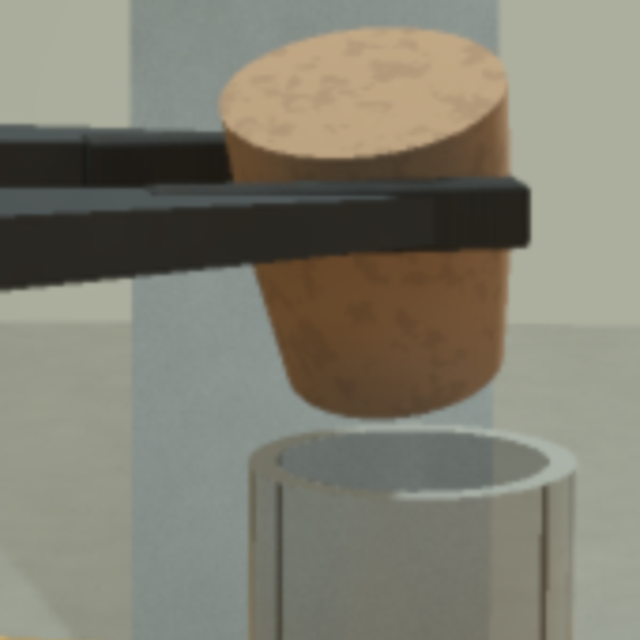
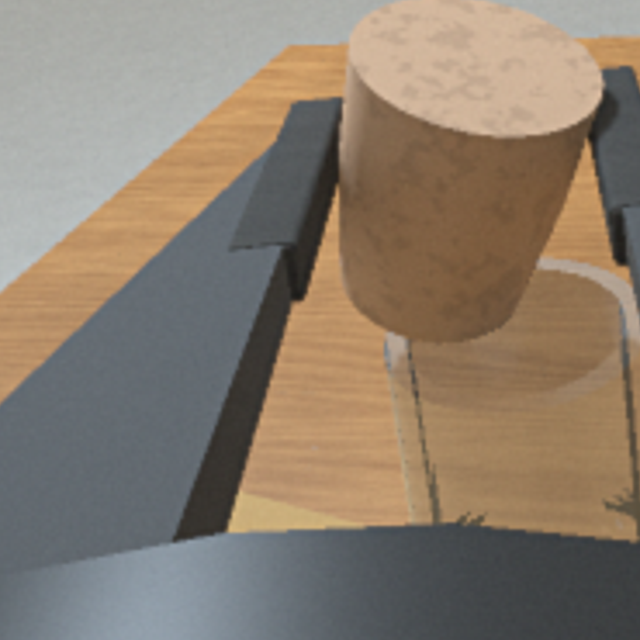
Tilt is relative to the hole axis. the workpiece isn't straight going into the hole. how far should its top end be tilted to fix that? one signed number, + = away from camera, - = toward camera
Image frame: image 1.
+19°
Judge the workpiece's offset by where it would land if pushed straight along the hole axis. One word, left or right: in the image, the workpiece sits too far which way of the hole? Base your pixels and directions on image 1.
left
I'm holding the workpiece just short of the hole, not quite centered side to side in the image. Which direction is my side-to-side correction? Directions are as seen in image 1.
Rightward.
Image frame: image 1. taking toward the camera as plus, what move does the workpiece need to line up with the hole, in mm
+10.4 mm
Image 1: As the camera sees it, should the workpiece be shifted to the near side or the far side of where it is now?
the near side
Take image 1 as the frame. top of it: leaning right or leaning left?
left
